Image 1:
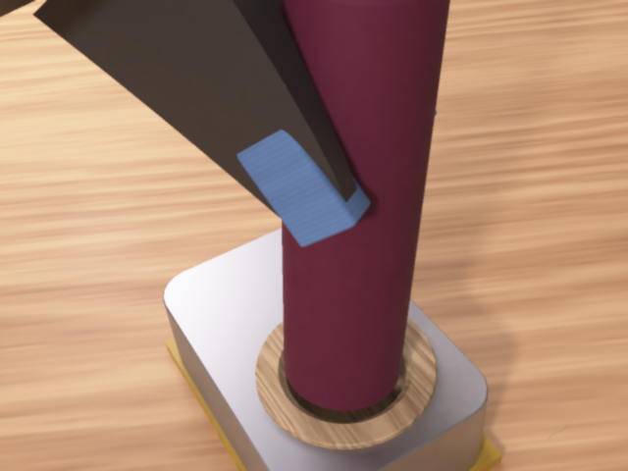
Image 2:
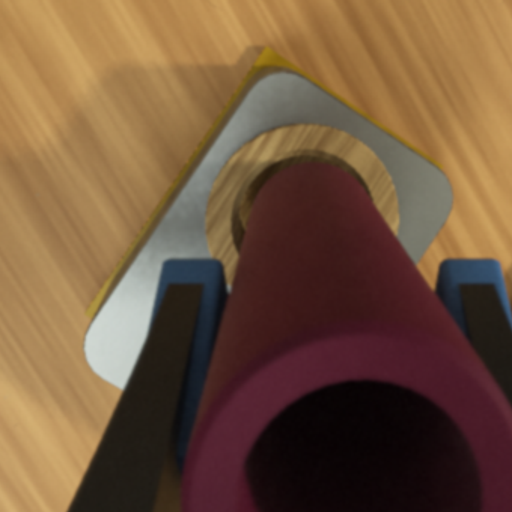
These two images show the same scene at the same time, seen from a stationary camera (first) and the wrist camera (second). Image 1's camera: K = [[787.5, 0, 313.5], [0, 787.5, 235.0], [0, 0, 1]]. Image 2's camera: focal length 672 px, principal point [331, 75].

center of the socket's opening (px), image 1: [345, 365]
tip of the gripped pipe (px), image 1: [342, 362]
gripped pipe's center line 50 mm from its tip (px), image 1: [350, 225]
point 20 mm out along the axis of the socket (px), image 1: [342, 319]
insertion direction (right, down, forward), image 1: [0.07, 0.73, 0.68]
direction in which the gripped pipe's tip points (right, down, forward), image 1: [-0.01, 0.75, 0.66]
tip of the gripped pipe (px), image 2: [312, 224]
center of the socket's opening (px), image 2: [304, 221]
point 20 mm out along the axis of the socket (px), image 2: [312, 244]
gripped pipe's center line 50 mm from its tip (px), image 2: [322, 284]
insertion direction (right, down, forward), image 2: [-0.14, -0.06, 0.99]
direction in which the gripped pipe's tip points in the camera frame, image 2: [-0.07, 0.00, 1.00]
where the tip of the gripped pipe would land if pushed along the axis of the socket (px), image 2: [310, 220]
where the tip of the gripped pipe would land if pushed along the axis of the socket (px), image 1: [342, 370]
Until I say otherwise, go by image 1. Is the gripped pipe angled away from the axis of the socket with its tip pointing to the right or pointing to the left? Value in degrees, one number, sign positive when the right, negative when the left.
-4.9
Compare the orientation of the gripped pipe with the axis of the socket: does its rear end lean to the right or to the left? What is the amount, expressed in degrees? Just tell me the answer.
right, 4.9°
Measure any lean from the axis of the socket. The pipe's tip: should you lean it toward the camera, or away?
away
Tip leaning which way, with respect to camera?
Toward the camera.
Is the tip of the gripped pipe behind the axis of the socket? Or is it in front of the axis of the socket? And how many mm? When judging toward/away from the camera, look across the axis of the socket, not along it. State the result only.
in front, 1.6 mm
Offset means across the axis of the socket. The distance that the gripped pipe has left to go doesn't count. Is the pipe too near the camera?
Yes
